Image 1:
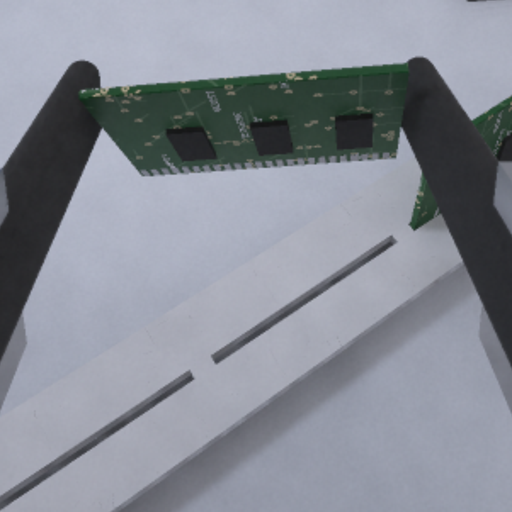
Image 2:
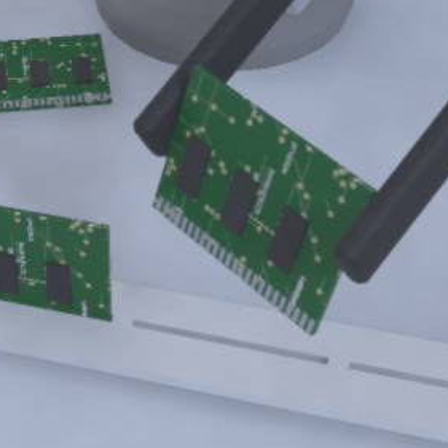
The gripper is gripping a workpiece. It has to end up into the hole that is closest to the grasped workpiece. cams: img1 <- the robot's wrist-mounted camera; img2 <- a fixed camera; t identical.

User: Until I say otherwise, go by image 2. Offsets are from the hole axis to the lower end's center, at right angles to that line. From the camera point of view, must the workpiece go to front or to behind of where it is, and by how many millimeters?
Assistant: To behind, 12.7 mm
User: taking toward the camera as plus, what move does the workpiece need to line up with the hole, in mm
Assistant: -12.7 mm
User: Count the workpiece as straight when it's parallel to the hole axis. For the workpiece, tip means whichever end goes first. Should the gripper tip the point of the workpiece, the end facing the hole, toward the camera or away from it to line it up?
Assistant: Away from it
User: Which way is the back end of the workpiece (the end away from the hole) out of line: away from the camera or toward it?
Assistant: Away from the camera
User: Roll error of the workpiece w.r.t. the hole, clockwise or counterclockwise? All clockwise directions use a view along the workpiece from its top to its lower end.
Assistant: Clockwise
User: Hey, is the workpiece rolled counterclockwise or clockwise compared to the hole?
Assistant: Clockwise
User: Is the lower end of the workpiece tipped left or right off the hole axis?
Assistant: Left
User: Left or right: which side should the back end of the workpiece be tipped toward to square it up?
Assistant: Left
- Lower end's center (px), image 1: x=267, y=163
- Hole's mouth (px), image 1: x=308, y=296
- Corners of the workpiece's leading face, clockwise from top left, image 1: x=145, y=169, x=392, y=150, x=393, y=158, x=145, y=176
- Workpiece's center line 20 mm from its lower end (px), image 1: x=255, y=125
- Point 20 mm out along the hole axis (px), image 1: x=309, y=255
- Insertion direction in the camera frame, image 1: [0.03, 0.66, 0.75]
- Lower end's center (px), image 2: x=229, y=267
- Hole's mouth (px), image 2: x=228, y=341
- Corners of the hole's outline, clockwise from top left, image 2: x=132, y=319, x=328, y=357, x=327, y=364, x=130, y=325
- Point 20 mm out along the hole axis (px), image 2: x=231, y=285
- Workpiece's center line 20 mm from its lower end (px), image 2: x=255, y=195
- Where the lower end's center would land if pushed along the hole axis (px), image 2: x=222, y=380
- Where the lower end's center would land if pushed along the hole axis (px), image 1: x=272, y=255
